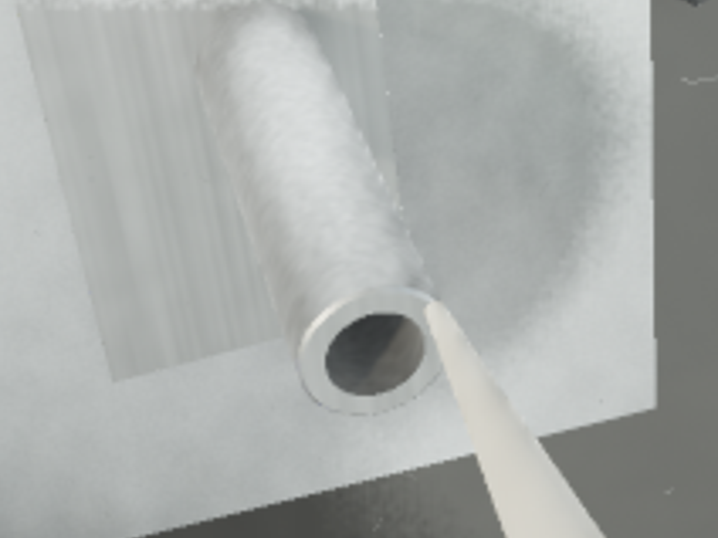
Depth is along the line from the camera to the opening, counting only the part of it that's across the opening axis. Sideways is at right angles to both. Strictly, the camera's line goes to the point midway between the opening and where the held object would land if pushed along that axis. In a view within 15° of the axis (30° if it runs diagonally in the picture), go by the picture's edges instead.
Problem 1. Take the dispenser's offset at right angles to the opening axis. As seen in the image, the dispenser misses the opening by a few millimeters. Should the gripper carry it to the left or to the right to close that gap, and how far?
To the left, 6 mm
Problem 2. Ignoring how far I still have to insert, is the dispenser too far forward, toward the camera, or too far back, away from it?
It's too far forward.
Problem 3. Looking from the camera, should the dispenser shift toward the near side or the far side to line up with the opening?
Far side
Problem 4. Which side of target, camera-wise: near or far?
Near.
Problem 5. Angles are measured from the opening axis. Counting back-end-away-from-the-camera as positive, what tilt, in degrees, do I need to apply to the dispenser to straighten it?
3 degrees
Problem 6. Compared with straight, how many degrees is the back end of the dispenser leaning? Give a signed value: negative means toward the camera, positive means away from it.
-3°
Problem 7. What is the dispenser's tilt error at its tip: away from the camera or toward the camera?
The tip is off by 3° away from the camera.
